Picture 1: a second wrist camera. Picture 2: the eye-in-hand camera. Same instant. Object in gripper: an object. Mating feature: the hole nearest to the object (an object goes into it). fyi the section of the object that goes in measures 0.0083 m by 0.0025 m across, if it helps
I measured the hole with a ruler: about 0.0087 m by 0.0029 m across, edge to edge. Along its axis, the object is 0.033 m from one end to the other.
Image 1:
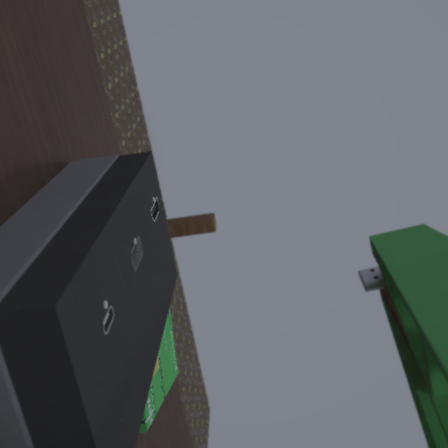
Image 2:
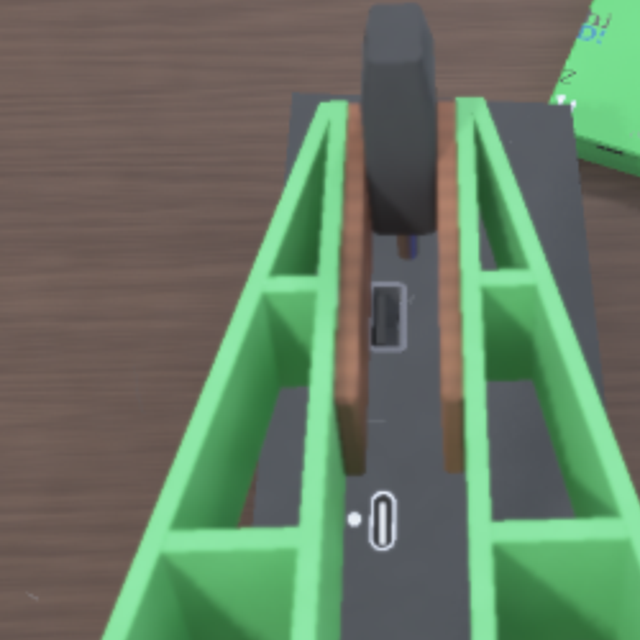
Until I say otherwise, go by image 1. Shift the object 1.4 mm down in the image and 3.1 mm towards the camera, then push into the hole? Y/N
No. Swing the object's tail end 5° down in the image and 3° away from the camera, pivoting on its tip. Then make that move, and push it straight in.
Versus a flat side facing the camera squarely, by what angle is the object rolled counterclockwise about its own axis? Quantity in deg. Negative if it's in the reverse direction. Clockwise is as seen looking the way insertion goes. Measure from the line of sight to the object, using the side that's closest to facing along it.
31
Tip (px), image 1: (361, 281)
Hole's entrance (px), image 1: (108, 319)
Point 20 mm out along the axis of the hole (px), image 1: (188, 309)
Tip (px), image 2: (408, 234)
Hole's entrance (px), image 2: (382, 520)
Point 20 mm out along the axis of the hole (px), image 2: (388, 449)
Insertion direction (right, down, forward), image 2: [-0.08, 0.72, 0.69]
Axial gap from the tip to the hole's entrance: 63.1 mm
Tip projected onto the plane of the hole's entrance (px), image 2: (385, 499)
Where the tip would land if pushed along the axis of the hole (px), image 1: (111, 313)
